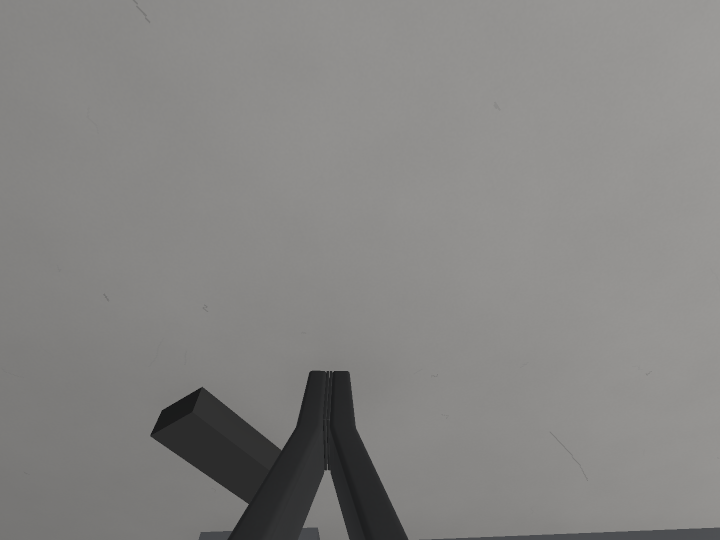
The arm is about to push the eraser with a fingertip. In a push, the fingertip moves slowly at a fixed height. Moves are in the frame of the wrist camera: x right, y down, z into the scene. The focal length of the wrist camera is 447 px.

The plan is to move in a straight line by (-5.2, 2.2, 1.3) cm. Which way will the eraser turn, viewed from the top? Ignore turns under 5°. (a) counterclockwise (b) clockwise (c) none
a
